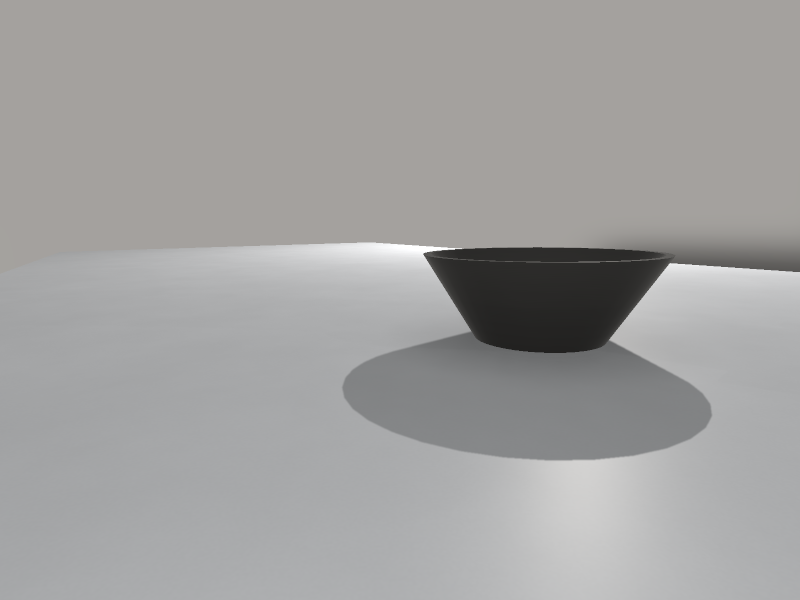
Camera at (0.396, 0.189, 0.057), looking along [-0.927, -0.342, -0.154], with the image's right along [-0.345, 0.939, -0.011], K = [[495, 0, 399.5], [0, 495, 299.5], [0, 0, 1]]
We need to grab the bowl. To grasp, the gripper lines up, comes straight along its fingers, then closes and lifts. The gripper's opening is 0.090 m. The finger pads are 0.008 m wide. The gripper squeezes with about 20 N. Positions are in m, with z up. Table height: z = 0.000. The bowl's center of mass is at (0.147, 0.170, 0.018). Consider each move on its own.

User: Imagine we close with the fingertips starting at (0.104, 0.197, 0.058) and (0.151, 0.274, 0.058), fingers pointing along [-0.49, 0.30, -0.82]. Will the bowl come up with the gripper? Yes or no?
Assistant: No

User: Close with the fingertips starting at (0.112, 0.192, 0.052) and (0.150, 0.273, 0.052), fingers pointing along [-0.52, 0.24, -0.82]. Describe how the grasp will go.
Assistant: The fingers miss it, and close on air.
